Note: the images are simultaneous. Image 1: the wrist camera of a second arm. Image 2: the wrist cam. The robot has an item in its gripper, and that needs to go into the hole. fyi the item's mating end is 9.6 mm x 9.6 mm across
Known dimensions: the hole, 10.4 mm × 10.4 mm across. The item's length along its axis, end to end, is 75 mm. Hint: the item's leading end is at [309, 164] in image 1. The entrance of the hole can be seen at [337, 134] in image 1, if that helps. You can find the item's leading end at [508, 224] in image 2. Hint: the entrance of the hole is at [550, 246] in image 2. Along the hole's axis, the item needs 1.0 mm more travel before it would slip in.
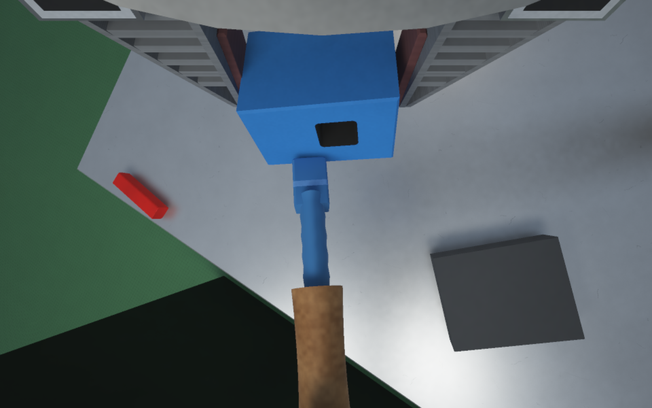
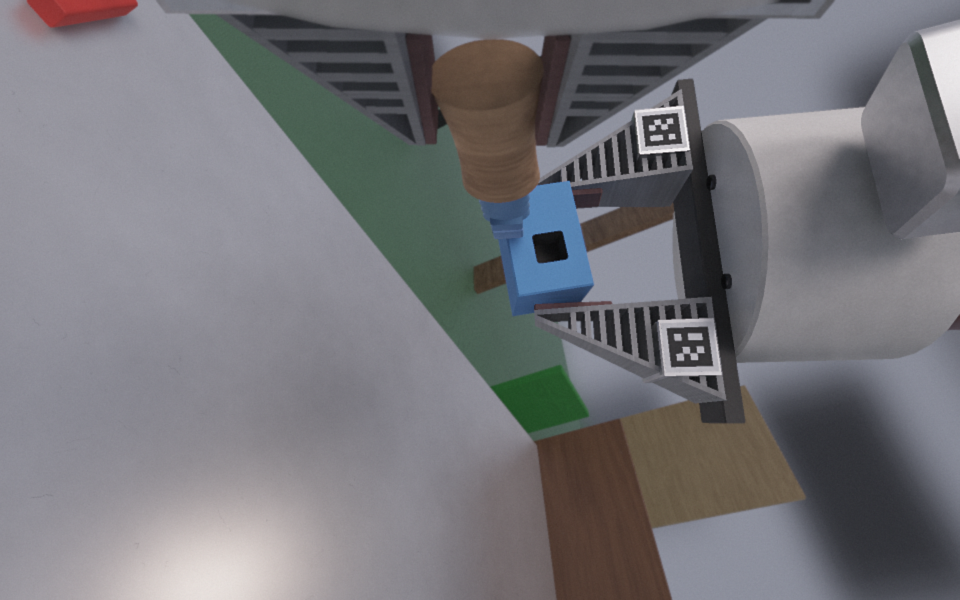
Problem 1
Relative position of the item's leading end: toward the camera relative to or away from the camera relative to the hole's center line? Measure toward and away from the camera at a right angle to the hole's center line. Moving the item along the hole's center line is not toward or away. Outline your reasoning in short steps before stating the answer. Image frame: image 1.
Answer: Image 1: tip at [309, 164], hole at [337, 134]
Image 2: tip at [508, 224], hole at [550, 246]
Let g be the gap along the axis, d the offset away from image 1's camera, and s the offset to the right in image 1
s ≈ -7.5 mm
In image 1 it looks 8.3 mm out along the axis: 0.81 g + 0.58 d + 0.03 s = 8.3
In image 2 it looks -15.2 mm across the axis (right is positive): -0.93 d + 0.36 s = -15.2
Solving: g = 0.9 mm, d = 13.4 mm
Answer: Away
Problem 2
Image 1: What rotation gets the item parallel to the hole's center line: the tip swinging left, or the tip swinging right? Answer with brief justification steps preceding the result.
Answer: Tip at [309, 164]
50 mm back along its center line: [320, 349]
If it were straight, that would be at [302, 352]
The difference has a component of 18.0 px right
At about 4.18 px/mm, that's 18.0 / 4.18 = 4.3 mm
Its rear end leans asin(4.3 / 50) = 5° that way, so its tip points left
Answer: Right
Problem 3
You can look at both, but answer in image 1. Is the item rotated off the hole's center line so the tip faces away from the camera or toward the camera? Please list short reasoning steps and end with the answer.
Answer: If it were straight, the item would be seen about 60° from end-on
It's seen about 66° from end-on
Its rear end leans 66 - 60 = 6° away from the camera, so its tip points toward the camera
Answer: Toward
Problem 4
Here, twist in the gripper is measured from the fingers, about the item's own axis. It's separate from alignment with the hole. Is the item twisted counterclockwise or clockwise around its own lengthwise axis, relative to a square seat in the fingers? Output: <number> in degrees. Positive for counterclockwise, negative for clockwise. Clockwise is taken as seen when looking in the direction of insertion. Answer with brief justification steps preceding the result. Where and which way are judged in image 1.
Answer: Across its tip, its midline runs from [294, 165] to [325, 163]
Square in the fingers, that would run from [293, 164] to [325, 163]
So it's rolled about 2° counterclockwise
Answer: +2
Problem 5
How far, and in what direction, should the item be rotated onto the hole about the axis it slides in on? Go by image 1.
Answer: 8 degrees counterclockwise
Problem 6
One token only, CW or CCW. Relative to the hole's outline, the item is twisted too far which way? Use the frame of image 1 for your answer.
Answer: CW
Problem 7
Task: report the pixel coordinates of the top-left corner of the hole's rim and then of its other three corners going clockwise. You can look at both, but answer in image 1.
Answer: [314, 123], [356, 120], [358, 144], [320, 147]
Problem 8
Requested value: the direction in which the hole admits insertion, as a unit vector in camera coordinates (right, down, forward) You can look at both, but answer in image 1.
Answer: [0.02, -0.92, 0.39]
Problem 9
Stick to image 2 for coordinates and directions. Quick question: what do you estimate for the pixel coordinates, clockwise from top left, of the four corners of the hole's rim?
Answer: [531, 234], [562, 229], [569, 259], [537, 264]
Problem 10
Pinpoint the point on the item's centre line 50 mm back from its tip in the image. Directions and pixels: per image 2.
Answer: [496, 148]
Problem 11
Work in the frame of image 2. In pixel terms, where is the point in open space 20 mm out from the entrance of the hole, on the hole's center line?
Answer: [559, 220]
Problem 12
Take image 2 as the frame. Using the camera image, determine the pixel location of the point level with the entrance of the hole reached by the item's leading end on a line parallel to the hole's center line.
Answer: [508, 226]
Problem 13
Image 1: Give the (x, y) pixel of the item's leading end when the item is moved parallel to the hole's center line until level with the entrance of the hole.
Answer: [309, 161]
